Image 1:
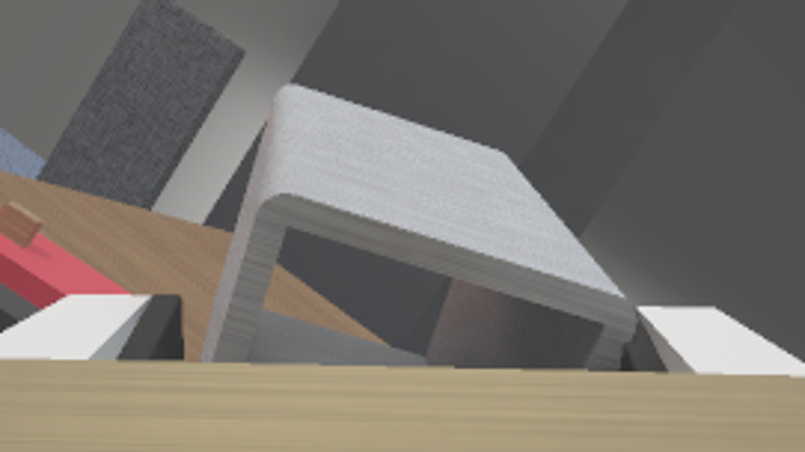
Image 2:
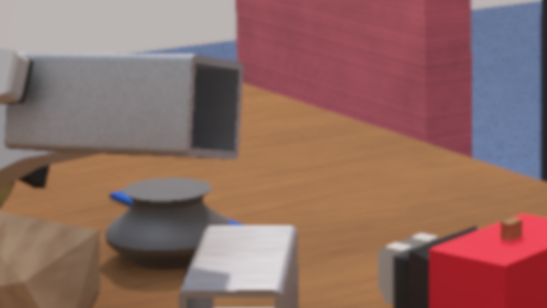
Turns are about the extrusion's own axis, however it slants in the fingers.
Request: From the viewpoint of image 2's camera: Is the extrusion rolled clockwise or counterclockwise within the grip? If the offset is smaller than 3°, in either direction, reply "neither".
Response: Counterclockwise

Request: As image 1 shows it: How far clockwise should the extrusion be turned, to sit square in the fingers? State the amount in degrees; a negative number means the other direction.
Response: -17.0

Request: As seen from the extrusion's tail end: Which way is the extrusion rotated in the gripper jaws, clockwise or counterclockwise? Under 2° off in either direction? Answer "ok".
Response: Clockwise
